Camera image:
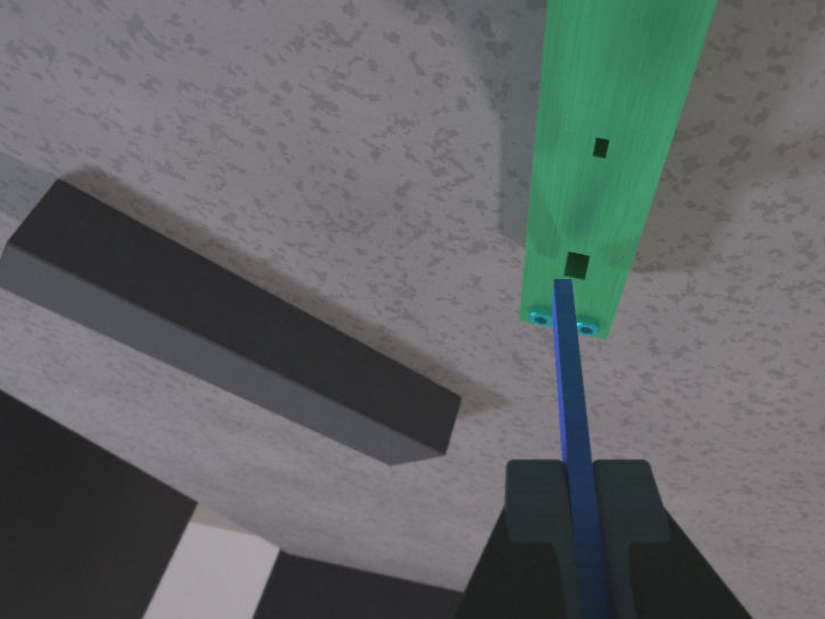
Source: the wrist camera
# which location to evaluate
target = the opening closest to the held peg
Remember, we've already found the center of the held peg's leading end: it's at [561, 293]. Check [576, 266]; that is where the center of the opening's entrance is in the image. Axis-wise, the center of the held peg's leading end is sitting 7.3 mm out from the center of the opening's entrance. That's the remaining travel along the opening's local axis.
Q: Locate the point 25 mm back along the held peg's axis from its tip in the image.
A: [570, 391]
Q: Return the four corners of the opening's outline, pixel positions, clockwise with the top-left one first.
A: [568, 251], [589, 256], [584, 279], [564, 275]
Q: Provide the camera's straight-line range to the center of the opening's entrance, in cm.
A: 13.5 cm
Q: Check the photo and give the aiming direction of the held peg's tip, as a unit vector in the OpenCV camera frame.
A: [-0.01, -0.57, 0.82]
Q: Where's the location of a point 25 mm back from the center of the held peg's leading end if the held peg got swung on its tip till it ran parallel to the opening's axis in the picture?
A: [534, 417]
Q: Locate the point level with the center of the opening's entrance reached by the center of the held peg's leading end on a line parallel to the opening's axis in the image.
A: [568, 262]
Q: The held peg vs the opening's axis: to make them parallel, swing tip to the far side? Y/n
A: no
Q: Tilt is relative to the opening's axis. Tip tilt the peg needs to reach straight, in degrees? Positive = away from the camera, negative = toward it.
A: -21°
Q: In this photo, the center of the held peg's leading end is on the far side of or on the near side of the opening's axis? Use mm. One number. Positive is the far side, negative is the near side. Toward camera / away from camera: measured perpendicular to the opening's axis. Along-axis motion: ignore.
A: -0.8
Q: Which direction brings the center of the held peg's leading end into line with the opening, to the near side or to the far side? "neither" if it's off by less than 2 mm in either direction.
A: neither
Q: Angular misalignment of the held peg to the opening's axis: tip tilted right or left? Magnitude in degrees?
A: 11° left
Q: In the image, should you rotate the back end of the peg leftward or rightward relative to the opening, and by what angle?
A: Leftward, 11°
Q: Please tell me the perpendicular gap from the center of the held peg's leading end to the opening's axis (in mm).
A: 1.9
